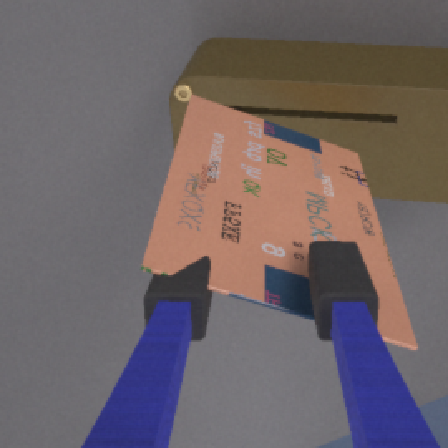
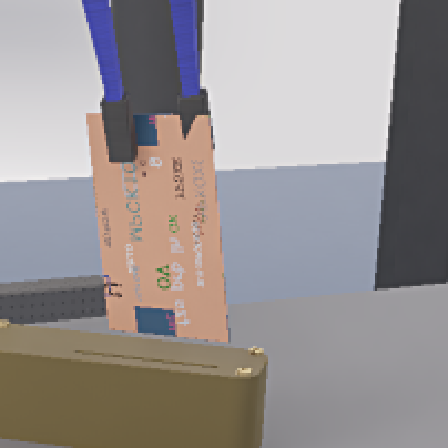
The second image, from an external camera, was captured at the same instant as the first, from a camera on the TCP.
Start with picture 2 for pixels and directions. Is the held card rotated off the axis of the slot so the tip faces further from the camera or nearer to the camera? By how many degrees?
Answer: further, 3°
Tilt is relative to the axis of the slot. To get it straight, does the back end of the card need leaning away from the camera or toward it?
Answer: Away from the camera
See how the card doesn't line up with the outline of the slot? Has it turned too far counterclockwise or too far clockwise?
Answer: clockwise
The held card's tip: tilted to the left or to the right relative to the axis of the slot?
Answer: right
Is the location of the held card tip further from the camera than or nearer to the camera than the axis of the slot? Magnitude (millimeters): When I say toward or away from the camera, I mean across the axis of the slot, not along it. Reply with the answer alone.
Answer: nearer, 3 mm
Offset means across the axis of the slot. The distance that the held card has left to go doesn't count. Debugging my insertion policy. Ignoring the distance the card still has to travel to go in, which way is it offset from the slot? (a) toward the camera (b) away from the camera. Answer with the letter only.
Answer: a
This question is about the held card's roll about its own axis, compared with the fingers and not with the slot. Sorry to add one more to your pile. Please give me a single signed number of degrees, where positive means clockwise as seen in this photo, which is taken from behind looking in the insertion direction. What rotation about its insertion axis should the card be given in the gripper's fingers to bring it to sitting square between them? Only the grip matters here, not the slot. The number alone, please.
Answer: -21
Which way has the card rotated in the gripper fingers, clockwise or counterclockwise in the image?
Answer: Clockwise
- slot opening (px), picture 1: [307, 114]
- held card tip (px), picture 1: [276, 125]
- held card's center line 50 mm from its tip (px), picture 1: [280, 209]
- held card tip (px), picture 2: [168, 335]
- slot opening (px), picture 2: [145, 359]
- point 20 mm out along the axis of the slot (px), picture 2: [148, 308]
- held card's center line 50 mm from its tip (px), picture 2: [155, 209]
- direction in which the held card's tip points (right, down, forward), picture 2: [0.11, 0.95, 0.30]
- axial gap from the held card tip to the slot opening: 11 mm
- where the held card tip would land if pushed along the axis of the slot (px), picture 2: [166, 362]
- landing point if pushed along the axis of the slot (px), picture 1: [280, 110]
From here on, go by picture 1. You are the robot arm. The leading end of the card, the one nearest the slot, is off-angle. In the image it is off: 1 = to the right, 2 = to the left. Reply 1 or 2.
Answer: 2
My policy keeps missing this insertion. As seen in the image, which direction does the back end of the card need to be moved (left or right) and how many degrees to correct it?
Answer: Left, 7 degrees
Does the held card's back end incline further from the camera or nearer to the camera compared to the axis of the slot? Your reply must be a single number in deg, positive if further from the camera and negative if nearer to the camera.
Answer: -6
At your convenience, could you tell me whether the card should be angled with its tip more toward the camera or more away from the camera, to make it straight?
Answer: Toward
